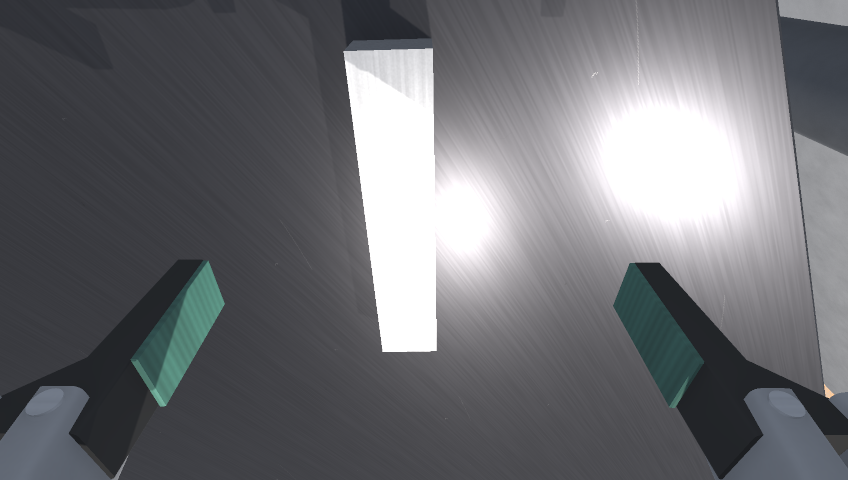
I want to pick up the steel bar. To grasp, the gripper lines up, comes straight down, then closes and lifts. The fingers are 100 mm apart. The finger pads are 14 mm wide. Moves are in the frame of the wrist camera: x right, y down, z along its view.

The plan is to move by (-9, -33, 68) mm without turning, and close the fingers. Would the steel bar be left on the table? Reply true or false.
false
